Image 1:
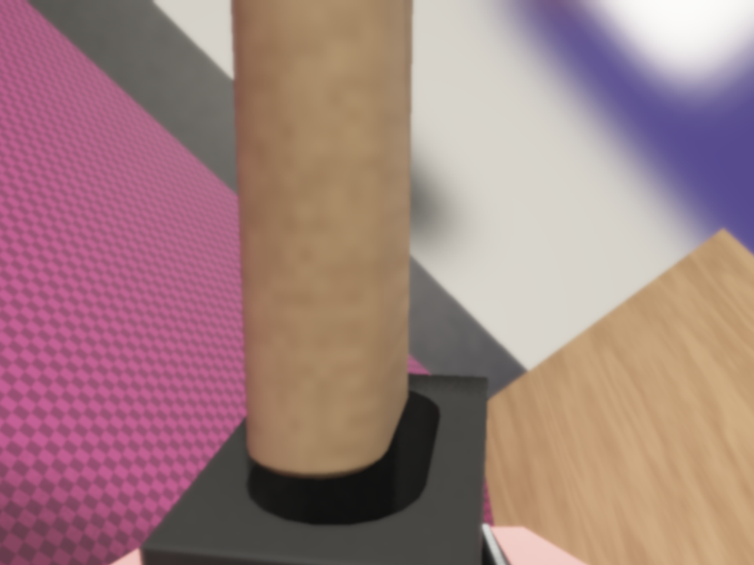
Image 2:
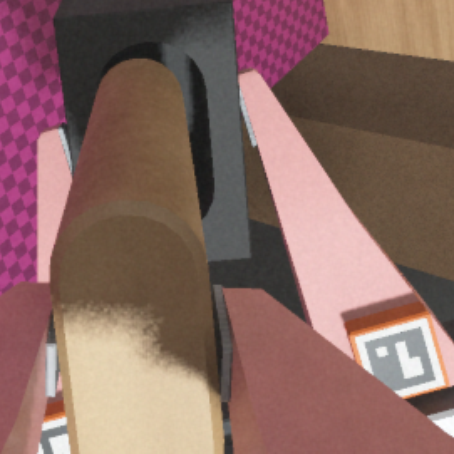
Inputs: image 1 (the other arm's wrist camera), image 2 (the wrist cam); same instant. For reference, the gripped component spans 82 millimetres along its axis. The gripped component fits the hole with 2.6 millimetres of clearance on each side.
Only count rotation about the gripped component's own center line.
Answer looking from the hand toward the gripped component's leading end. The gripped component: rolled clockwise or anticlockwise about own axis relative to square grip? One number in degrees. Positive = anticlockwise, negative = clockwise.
+7
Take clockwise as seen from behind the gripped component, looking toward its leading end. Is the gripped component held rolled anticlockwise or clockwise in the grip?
Anticlockwise
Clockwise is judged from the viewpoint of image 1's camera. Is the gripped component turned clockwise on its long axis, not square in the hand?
No
